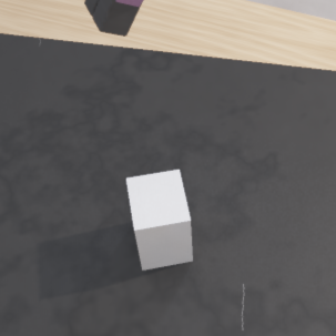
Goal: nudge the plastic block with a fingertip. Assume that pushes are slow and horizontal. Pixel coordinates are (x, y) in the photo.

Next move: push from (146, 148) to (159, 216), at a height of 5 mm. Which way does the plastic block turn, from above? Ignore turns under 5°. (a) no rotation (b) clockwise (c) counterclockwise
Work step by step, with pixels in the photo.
In the photo, it goes mostly down.
The center of mass is at (160, 220). Projected to the push's height, it's at (162, 235).
The push's line passes through the center of mass.
Pushing down, through the center of mass, slides it with almost no turn.
Answer: a
